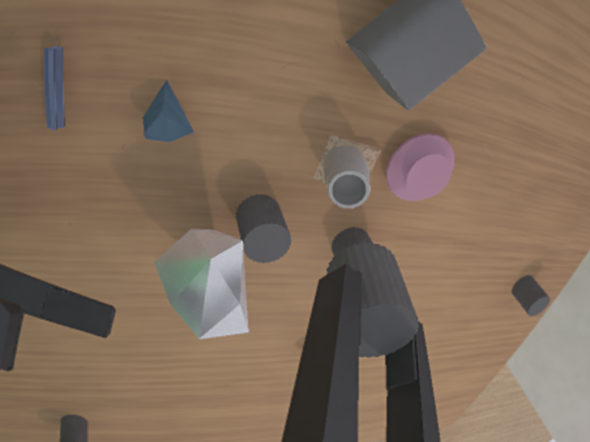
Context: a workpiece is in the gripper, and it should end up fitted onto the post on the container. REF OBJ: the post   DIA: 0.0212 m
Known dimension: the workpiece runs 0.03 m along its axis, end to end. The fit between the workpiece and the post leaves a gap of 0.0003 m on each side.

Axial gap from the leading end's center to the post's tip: 67.7 mm
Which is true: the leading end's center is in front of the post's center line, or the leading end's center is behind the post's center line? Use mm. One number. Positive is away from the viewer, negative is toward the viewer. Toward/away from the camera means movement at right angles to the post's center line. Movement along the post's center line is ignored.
0.1
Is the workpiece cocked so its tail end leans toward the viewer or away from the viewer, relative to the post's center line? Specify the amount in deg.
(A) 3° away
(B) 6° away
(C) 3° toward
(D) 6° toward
B
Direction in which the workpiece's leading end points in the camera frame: [-0.13, -0.67, 0.73]
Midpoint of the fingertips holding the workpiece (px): (374, 299)
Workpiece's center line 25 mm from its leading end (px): (375, 321)
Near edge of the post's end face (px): (346, 171)
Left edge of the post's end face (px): (329, 193)
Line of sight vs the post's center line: 26°
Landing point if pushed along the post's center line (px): (348, 190)
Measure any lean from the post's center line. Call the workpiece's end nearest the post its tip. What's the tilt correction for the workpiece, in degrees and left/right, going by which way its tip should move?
5° right
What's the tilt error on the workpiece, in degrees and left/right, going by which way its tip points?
5° left
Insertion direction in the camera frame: [-0.03, -0.60, 0.80]
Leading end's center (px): (361, 270)
